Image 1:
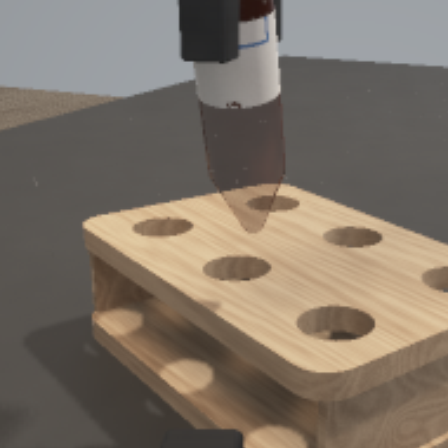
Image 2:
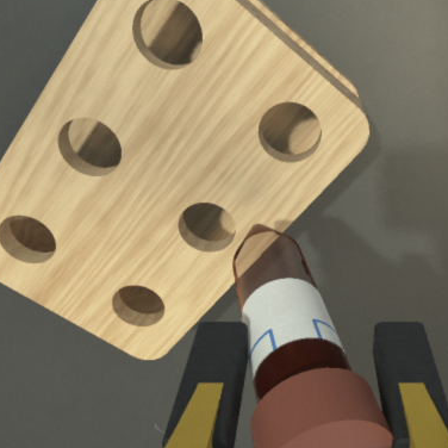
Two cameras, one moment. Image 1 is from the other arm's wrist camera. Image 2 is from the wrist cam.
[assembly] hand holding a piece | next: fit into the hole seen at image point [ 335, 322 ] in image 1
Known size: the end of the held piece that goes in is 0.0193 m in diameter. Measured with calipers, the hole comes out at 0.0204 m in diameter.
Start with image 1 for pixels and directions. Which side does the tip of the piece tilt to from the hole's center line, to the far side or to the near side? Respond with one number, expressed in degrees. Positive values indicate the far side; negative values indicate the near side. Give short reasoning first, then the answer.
If it were straight, the piece would be seen about 71° from end-on
It's seen about 57° from end-on
Its rear end leans 71 - 57 = 14° to the near side, so its tip points to the far side
Final answer: 14
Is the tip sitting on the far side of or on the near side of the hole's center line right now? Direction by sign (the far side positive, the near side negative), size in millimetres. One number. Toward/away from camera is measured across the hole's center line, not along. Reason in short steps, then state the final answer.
Image 1: tip at [253, 228], hole at [335, 322]
Image 2: tip at [258, 230], hole at [289, 133]
Let g be the gap along the axis, d the offset away from image 1's camera, and s the offset to the right in image 1
s ≈ -21.5 mm
In image 1 it looks 24.2 mm out along the axis: 0.9 g + 0.44 d + 0.03 s = 24.2
In image 2 it looks -5.9 mm across the axis (right is positive): -0.94 d - 0.35 s = -5.9
Solving: g = 20.6 mm, d = 14.3 mm
Final answer: 14.3
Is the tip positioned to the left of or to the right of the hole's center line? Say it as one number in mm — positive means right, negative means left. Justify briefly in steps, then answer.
Tip at [253, 228], hole at [335, 322]
Gap along the axis ≈ 20.6 mm
Pushed straight in, it lands at [254, 299]
Its miss has a component of 81.3 px left
Scale that way ≈ 3.78 px/mm
Offset = 81.3 / 3.78 = 21.5 mm
Final answer: -21.5
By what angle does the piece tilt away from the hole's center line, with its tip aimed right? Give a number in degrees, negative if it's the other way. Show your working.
Tip at [253, 228]
30 mm back along its center line: [242, 124]
If it were straight, that would be at [251, 115]
The difference has a component of 7.4 px left
At about 4.1 px/mm, that's 7.4 / 4.1 = 1.8 mm
Its rear end leans asin(1.8 / 30) = 3° that way, so its tip points right
Final answer: 3
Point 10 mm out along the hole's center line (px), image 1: [336, 287]
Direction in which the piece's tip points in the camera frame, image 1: [0.01, 0.83, 0.56]
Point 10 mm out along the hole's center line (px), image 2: [288, 143]
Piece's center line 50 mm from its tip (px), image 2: [293, 346]
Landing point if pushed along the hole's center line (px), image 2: [264, 200]
